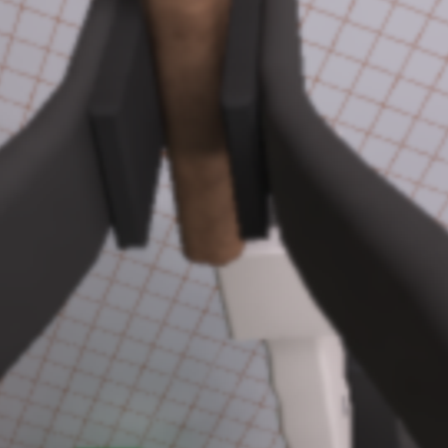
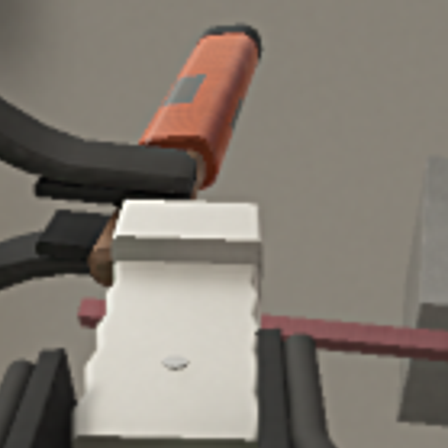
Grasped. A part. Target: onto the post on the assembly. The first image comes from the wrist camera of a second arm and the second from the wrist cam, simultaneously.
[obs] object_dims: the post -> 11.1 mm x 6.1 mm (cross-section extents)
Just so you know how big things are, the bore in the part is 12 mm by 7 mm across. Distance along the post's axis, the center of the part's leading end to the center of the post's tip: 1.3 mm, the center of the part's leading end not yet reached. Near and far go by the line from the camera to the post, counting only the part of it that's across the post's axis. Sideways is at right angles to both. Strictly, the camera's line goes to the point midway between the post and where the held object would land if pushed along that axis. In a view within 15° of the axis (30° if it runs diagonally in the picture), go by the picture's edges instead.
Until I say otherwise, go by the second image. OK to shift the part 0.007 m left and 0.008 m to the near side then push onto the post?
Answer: No. That move goes the wrong way. Swing the part's rear end 5 degrees left and 4 degrees to the far side, pivoting on its leading end. Roll it 8 degrees counterclockwise, as seen from its rear end. Shift the part 0.007 m left and 0.008 m to the far side. Then slide it straight on.
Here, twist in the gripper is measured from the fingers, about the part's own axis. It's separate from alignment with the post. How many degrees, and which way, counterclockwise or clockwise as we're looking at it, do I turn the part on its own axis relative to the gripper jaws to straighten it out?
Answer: 8 degrees counterclockwise
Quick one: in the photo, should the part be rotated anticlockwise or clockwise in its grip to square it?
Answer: It should be rotated anticlockwise in its grip.
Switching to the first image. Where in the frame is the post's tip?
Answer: (223, 238)
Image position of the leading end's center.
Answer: (278, 186)
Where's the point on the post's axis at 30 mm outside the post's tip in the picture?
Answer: (250, 443)
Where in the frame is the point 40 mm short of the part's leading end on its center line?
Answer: (317, 411)
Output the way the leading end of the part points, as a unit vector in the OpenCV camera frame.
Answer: [-0.10, -0.83, -0.55]
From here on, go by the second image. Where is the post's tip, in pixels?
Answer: (125, 270)
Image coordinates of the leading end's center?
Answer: (191, 247)
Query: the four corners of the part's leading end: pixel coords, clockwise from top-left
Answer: (122, 198), (261, 203), (257, 294), (125, 290)
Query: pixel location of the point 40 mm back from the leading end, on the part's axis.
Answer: (174, 397)
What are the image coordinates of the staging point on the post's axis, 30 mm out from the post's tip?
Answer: (72, 383)
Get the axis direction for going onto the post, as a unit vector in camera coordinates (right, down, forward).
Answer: [0.07, -0.50, 0.86]
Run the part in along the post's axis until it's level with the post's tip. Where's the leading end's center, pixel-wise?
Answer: (193, 244)
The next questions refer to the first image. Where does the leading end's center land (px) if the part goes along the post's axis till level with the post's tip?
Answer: (277, 177)
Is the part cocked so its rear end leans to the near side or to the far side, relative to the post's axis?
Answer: far side
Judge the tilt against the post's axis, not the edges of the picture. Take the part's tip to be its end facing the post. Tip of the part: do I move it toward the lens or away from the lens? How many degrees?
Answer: Away from the lens, 5°
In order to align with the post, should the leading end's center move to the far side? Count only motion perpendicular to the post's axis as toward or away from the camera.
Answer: no
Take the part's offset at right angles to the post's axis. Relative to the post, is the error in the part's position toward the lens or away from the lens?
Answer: Away from the lens
